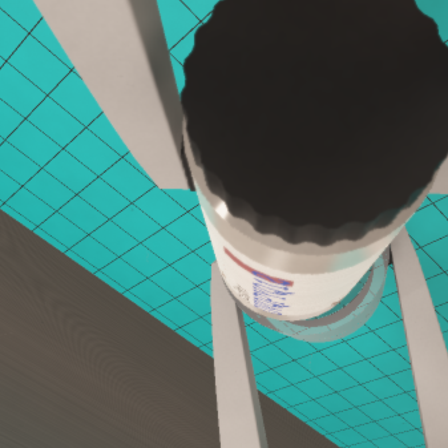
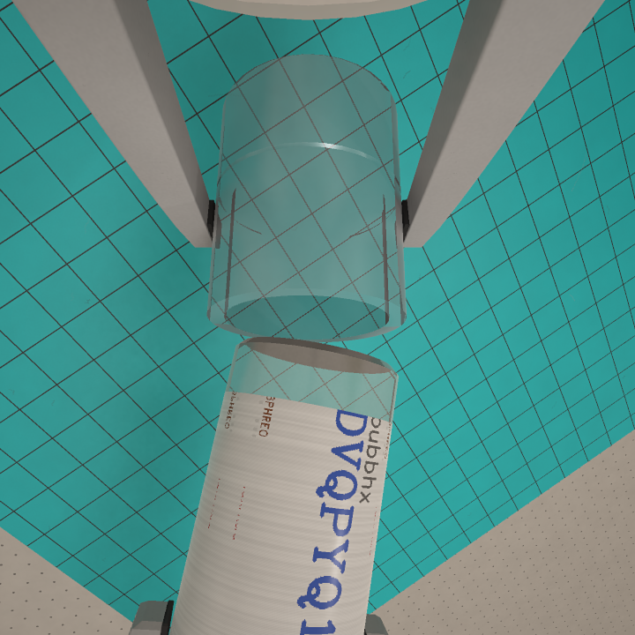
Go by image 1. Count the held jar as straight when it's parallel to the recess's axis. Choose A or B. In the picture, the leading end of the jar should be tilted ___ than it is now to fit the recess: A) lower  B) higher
B
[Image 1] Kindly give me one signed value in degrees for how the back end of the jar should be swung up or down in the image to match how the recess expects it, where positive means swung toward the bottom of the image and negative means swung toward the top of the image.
+3°
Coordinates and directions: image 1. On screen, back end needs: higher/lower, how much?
Lower, 3°
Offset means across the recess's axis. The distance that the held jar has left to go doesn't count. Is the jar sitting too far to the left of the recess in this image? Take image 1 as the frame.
Yes
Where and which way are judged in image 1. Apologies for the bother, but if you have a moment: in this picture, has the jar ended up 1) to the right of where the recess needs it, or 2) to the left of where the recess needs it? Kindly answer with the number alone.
2
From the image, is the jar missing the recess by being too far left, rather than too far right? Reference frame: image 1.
Yes
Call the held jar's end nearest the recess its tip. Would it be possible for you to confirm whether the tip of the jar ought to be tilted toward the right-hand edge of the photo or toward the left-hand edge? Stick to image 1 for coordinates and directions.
It ought to be tilted toward the right-hand edge.
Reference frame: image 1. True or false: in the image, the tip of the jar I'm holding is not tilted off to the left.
False
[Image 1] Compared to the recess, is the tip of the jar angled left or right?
Left.
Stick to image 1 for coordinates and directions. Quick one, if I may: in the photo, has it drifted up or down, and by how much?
Down, 2 mm
